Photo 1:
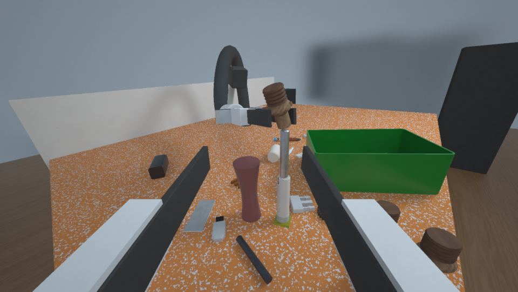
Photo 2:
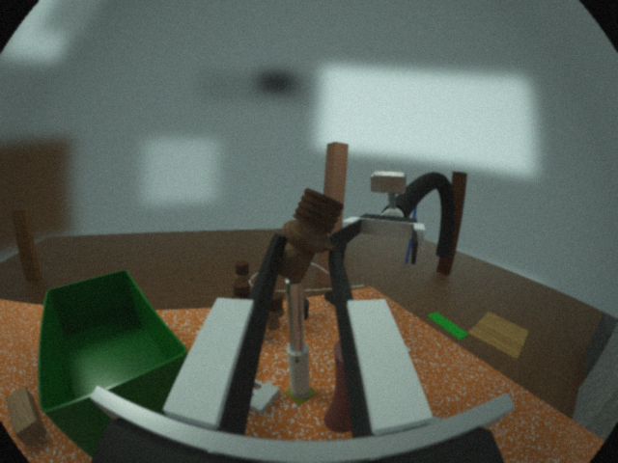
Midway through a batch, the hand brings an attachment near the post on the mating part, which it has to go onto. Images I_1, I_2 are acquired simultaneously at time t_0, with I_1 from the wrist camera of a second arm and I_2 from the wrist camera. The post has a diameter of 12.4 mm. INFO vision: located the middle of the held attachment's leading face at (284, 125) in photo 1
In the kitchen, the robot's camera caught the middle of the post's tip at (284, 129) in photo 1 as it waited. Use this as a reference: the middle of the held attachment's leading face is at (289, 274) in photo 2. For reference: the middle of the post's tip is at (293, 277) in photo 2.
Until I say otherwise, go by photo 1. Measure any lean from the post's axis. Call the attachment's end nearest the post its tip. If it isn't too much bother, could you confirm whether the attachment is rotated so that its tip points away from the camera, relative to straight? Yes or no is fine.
Yes
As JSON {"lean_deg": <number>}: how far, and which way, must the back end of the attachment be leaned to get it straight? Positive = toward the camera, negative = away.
{"lean_deg": -21}
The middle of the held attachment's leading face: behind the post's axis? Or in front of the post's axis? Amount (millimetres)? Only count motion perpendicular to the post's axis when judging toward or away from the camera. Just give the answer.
Behind, 5 mm
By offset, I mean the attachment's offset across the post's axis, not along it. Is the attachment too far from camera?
Yes
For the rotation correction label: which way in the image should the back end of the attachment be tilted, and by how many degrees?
Right, 16°
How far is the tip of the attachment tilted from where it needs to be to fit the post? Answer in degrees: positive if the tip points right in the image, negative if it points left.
+16°
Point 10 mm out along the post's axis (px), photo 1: (285, 122)
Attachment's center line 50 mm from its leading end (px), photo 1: (273, 90)
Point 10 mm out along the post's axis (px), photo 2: (293, 264)
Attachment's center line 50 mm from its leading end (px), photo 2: (322, 202)
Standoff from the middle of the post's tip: 5 mm
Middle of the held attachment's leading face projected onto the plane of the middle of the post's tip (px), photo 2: (289, 281)
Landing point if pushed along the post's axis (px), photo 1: (284, 129)
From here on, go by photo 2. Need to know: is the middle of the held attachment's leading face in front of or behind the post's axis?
In front
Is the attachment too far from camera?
No
